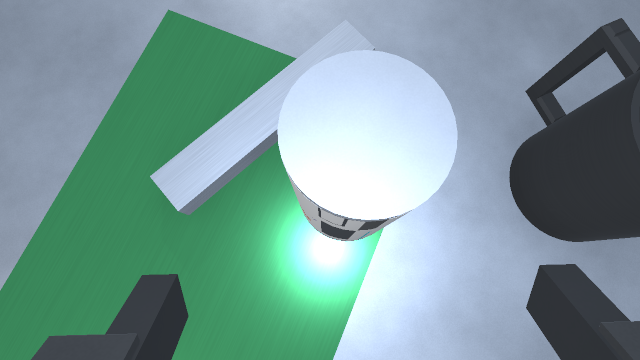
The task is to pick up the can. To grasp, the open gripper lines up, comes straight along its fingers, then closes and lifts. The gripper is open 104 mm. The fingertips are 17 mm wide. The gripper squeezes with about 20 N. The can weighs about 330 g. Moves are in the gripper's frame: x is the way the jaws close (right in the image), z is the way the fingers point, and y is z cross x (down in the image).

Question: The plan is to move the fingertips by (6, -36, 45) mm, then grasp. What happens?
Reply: It's held firmly, and lifts cleanly.
